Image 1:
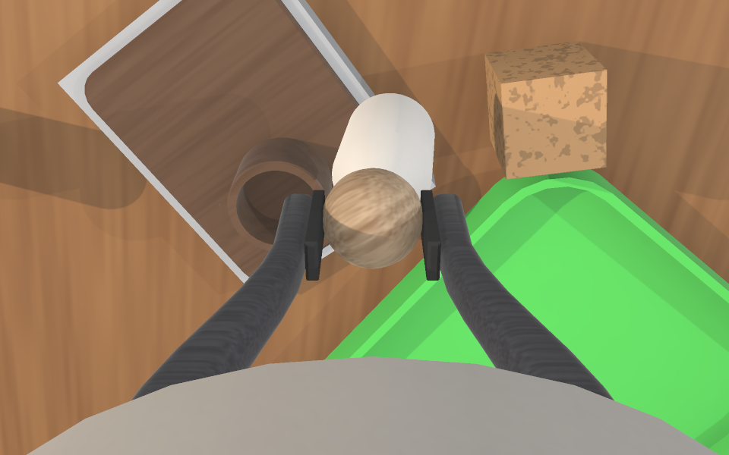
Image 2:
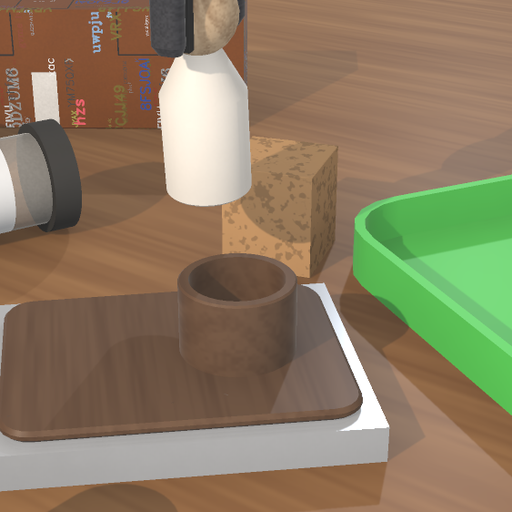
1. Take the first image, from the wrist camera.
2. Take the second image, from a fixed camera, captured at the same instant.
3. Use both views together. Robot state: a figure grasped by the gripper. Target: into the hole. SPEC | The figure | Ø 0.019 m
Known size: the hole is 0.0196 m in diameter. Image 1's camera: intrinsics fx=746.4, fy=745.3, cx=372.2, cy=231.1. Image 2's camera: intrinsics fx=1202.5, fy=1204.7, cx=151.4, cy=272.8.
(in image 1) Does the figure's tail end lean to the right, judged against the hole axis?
no
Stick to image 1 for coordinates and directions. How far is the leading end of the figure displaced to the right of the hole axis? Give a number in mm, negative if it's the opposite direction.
23.2
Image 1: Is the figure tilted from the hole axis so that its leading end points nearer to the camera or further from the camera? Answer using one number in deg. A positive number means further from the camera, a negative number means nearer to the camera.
-1
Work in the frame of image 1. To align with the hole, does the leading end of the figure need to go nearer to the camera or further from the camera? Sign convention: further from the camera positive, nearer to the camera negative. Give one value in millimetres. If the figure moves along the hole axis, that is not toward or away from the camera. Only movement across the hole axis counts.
24.2
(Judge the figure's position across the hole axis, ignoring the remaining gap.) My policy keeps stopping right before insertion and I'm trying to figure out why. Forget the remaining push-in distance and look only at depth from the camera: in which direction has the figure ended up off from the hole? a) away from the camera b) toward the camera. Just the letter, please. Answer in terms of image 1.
b
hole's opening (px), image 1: (277, 208)
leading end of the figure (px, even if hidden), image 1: (390, 134)
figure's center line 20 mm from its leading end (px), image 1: (382, 171)
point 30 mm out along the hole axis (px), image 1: (261, 273)
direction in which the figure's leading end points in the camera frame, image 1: [0.10, -0.47, 0.88]
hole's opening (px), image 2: (237, 278)
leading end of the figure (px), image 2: (209, 187)
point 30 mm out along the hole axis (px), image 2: (236, 137)
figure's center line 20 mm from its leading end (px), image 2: (203, 104)
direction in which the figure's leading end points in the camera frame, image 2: [0.08, 0.85, 0.52]
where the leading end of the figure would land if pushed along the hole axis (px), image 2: (209, 212)
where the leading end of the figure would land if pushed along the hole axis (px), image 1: (390, 125)
